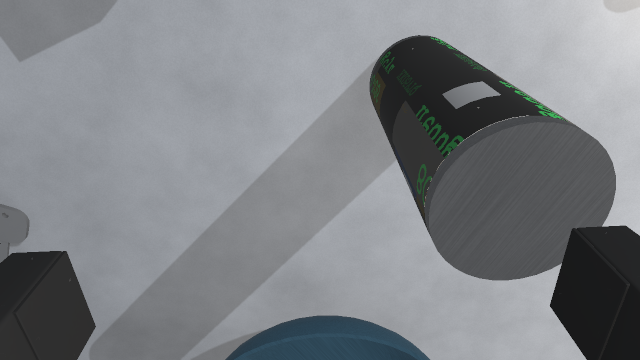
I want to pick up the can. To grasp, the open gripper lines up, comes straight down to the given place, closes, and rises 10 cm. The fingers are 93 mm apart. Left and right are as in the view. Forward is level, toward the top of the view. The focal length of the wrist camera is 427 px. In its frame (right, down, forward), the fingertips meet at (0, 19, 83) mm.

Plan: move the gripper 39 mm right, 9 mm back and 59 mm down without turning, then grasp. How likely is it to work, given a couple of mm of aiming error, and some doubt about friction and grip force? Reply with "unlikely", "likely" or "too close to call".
too close to call
